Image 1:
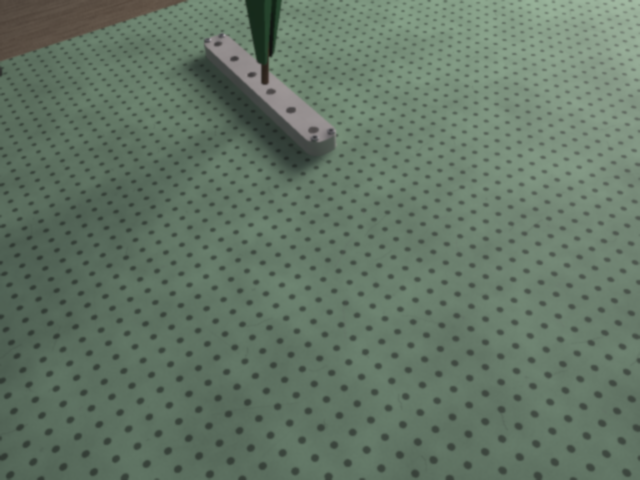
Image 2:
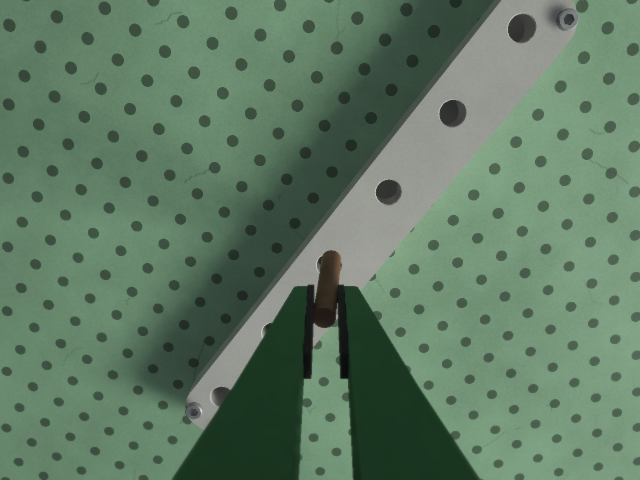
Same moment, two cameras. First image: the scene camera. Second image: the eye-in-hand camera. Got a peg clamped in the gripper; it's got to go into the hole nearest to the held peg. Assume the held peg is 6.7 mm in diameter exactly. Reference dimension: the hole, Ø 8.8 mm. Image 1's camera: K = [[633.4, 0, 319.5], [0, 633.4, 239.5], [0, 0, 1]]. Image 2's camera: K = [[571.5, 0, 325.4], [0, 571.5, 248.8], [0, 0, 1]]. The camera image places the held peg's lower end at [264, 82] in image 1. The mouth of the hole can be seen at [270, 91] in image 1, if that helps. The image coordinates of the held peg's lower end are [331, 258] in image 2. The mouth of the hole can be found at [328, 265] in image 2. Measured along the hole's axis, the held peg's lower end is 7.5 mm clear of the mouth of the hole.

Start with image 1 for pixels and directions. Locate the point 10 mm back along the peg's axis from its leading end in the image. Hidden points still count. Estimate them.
[264, 72]

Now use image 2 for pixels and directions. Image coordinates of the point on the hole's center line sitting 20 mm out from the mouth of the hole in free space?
[329, 283]

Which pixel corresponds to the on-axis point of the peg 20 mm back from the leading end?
[328, 285]

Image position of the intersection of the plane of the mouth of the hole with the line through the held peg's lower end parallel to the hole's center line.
[331, 252]

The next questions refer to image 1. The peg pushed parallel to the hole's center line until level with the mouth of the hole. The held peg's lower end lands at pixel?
[265, 90]

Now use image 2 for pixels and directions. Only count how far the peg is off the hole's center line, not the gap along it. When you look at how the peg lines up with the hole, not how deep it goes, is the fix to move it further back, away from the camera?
Yes

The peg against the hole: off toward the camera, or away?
toward the camera

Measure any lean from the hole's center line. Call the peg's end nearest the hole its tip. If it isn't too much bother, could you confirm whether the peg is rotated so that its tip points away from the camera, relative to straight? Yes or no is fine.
No

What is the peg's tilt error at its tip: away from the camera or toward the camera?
The tip is off by 8° toward the camera.
